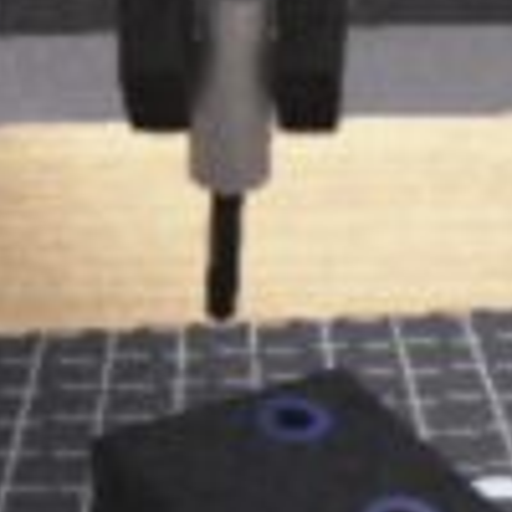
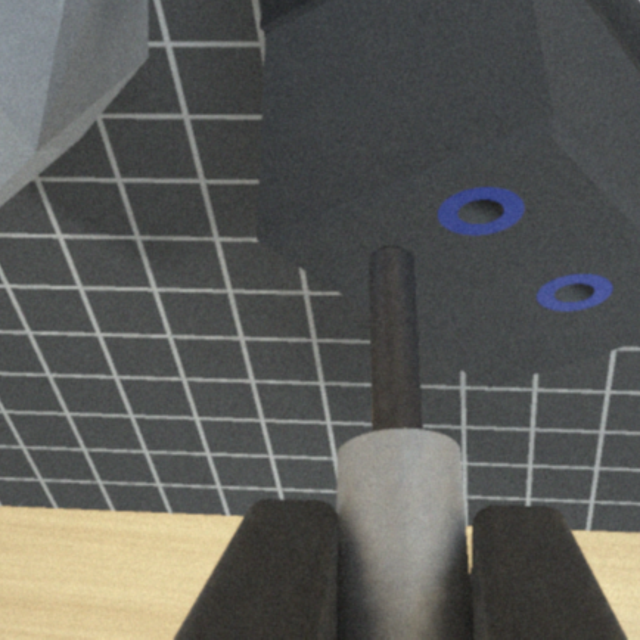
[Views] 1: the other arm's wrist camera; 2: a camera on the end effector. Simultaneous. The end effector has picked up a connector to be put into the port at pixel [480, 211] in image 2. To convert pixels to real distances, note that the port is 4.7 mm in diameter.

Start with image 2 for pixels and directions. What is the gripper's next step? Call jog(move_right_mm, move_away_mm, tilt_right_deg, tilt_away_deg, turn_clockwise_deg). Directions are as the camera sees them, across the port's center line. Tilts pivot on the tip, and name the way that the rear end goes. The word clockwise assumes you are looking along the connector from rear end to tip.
jog(8.7, 8.0, 1, 2, 0)
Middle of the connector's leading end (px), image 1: (220, 316)
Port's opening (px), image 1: (293, 419)
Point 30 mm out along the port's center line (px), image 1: (315, 189)
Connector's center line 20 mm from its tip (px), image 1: (229, 159)
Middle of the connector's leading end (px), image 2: (391, 254)
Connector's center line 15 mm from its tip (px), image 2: (397, 416)
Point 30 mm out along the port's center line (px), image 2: (519, 525)
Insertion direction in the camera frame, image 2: [-0.05, -0.78, 0.62]
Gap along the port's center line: 8.6 mm
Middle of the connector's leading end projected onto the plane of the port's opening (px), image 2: (386, 173)
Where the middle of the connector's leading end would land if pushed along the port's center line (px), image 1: (216, 377)
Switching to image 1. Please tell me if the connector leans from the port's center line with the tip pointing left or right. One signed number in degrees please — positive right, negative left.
1
